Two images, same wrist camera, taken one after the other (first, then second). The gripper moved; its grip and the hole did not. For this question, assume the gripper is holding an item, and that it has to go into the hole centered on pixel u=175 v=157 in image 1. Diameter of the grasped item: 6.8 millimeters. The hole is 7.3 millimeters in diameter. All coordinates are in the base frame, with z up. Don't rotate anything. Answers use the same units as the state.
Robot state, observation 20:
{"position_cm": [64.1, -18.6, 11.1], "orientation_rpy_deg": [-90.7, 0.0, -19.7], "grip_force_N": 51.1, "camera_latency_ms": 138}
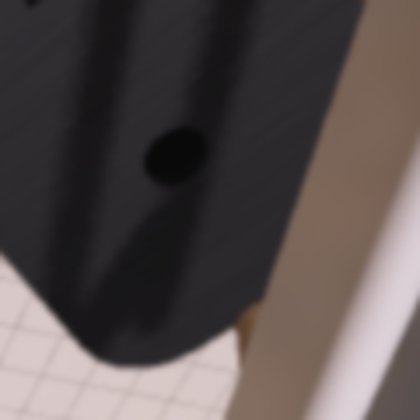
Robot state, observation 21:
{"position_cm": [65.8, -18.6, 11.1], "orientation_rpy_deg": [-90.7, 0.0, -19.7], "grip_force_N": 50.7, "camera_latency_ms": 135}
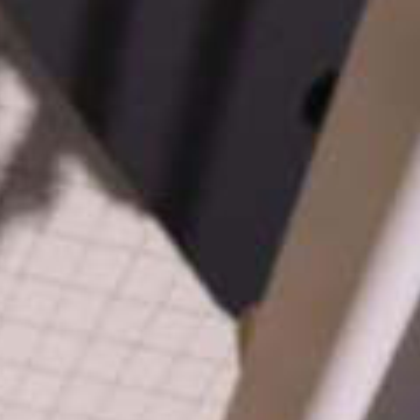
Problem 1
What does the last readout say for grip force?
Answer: 50.7 N
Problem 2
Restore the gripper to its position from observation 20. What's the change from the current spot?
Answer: [-1.7, 0.0, 0.0]
